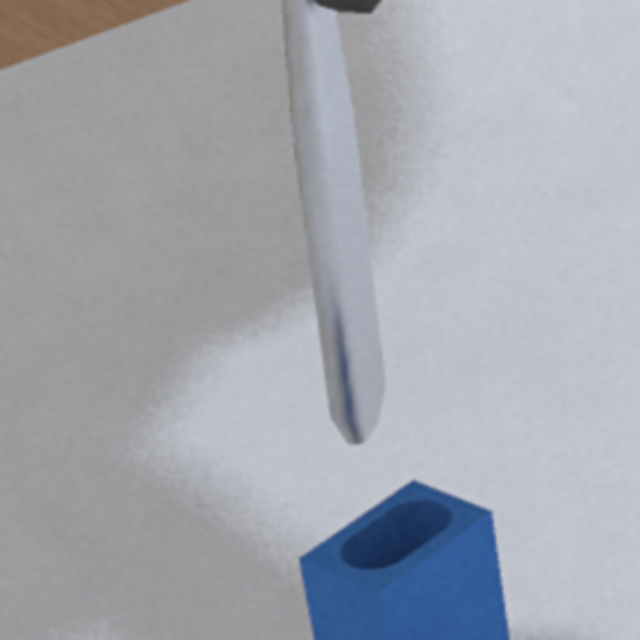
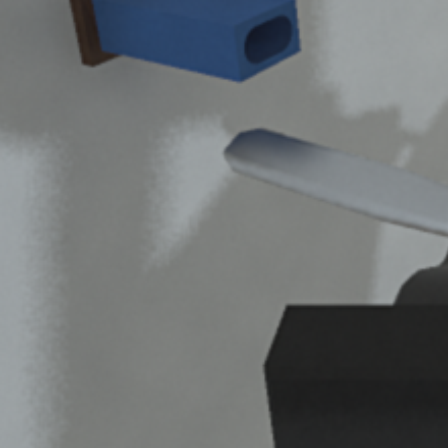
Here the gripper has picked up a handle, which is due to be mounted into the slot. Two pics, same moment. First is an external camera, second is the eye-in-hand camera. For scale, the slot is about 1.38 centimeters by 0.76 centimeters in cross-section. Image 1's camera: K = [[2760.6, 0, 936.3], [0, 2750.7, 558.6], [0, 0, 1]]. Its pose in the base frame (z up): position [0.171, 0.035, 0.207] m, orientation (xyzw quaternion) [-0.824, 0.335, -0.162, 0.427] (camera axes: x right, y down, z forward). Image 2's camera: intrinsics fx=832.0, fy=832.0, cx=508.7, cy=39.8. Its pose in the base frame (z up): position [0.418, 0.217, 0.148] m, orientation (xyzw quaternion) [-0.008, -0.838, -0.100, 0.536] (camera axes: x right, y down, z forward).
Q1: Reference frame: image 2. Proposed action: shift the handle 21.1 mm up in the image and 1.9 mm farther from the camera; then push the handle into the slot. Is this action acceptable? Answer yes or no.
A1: No. Swing the handle's tail end 2° farther from the camera, pivoting on its leading end. Turn it 23° clockwise, as seen from its tail end. Then make that move, and slide it straight in.
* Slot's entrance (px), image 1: [396, 534]
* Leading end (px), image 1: [362, 431]
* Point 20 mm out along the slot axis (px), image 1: [370, 374]
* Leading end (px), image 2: [234, 145]
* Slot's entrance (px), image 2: [269, 39]
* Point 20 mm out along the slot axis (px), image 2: [353, 56]
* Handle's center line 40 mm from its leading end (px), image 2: [409, 199]
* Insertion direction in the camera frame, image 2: [-0.90, -0.16, 0.41]
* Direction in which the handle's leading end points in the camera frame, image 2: [-0.88, -0.17, 0.44]
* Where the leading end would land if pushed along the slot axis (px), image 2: [233, 144]
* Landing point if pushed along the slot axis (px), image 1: [362, 433]
